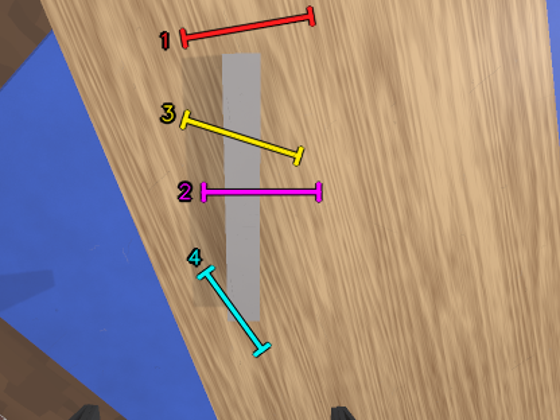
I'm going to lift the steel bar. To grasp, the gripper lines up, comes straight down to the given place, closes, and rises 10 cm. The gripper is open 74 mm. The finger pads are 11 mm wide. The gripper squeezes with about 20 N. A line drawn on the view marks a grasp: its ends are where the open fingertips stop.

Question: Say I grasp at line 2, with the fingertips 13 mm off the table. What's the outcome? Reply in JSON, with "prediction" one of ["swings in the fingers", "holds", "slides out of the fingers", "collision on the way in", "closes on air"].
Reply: {"prediction": "holds"}
